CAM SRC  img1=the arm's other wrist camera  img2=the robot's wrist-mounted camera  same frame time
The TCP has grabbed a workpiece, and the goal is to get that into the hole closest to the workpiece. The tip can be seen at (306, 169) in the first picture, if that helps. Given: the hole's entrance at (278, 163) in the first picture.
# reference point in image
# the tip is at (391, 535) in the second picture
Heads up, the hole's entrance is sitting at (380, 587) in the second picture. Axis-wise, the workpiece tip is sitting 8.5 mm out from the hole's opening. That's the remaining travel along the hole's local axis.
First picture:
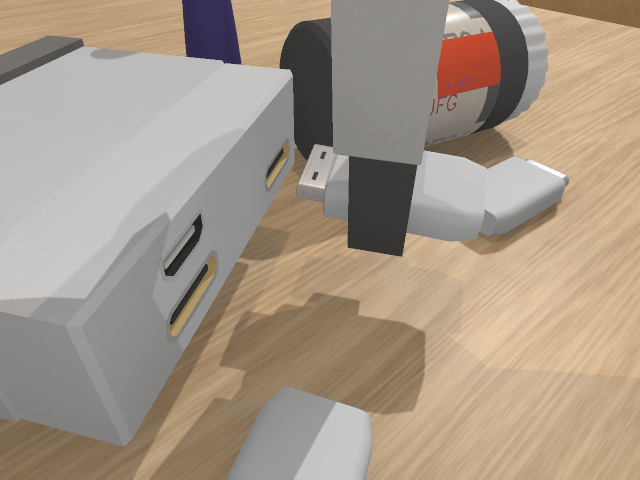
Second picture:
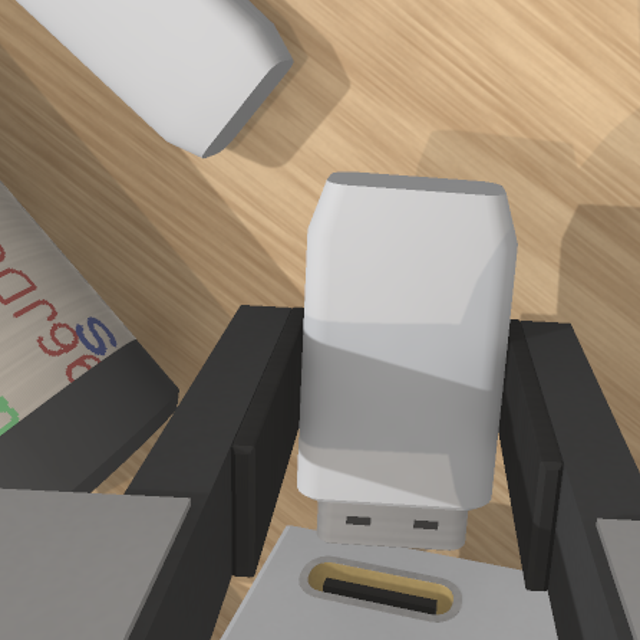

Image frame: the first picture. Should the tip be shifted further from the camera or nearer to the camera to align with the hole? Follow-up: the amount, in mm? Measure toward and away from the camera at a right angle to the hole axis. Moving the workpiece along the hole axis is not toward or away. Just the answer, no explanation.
Further, 0.9 mm
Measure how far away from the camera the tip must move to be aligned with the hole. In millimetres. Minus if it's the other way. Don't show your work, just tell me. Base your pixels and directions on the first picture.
0.9
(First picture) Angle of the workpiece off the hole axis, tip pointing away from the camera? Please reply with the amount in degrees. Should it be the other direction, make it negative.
-1
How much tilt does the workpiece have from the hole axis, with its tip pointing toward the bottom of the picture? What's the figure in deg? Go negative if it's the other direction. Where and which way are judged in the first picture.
-3
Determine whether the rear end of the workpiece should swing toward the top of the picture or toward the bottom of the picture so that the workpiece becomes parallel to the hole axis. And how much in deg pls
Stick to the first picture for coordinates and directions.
Up, 3 degrees
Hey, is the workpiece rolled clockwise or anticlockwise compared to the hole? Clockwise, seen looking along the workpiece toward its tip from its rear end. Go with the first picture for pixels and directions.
Anticlockwise
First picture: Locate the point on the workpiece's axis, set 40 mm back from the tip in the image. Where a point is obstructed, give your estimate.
(453, 197)
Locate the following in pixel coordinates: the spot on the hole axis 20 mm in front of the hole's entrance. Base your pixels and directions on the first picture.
(348, 173)
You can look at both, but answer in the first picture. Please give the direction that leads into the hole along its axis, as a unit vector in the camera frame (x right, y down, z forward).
[-0.97, -0.16, 0.18]
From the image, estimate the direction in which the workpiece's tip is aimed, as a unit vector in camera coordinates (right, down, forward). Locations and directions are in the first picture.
[-0.97, -0.20, 0.15]
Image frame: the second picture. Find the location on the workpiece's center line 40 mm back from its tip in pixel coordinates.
(412, 240)
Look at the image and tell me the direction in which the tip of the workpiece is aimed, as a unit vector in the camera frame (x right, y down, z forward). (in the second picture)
[-0.08, 0.97, 0.21]
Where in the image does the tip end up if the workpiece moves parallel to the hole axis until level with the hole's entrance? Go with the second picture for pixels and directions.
(388, 589)
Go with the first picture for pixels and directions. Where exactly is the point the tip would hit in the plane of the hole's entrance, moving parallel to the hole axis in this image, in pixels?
(276, 165)
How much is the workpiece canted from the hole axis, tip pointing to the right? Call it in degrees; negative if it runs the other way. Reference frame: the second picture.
-1
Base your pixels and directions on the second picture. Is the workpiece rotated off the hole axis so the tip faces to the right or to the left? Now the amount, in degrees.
Left, 1 degree
